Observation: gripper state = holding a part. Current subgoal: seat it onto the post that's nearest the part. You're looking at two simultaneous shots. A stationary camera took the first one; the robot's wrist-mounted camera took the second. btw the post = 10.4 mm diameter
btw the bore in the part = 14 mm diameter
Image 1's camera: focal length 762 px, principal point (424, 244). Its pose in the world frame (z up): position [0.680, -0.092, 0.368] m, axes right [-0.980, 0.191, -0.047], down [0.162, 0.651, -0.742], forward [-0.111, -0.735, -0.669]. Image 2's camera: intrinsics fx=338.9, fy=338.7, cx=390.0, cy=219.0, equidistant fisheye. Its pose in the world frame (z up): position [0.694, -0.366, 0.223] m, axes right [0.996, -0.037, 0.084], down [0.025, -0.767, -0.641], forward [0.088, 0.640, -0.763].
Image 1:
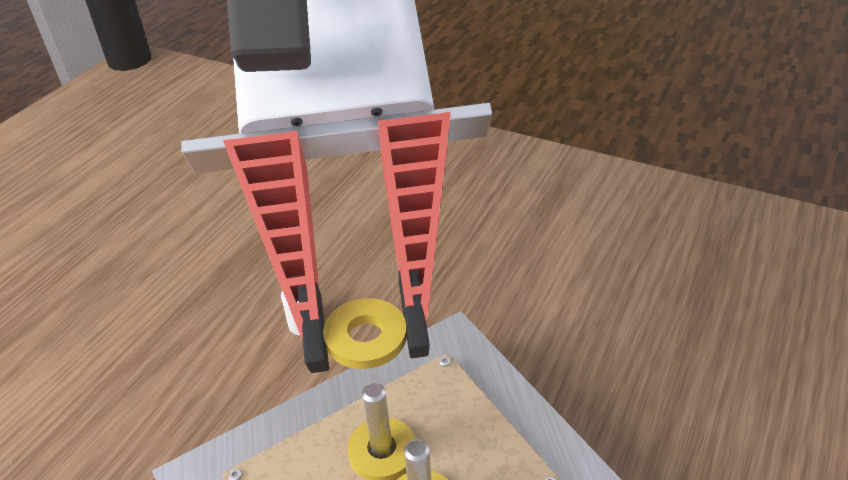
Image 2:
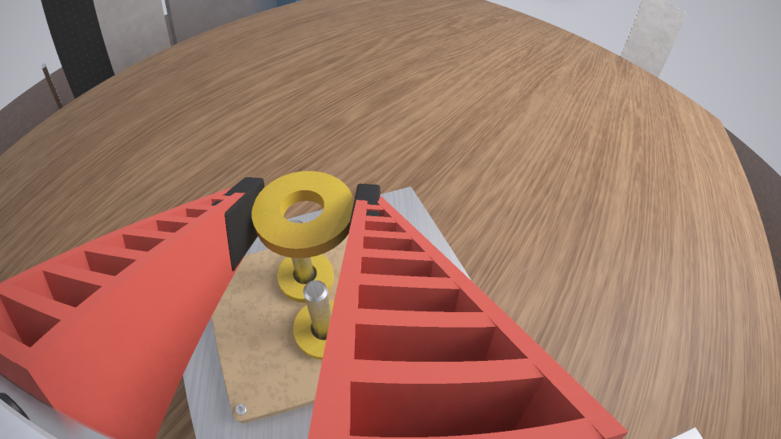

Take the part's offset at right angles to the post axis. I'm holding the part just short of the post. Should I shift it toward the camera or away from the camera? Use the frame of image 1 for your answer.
I should shift it away from the camera.
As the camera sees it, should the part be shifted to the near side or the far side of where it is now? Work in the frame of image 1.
the far side
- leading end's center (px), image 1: (365, 336)
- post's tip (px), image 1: (373, 390)
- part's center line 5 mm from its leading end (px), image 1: (364, 328)
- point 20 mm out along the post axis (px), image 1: (369, 361)
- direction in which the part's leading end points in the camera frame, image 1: [0.03, 0.74, 0.67]
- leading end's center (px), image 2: (304, 216)
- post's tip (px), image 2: (315, 289)
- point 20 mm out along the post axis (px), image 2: (309, 263)
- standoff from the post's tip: 40.9 mm
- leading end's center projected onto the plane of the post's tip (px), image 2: (315, 279)
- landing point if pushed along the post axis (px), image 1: (375, 399)
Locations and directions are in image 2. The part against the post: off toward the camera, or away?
away
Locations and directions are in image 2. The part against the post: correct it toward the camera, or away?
toward the camera
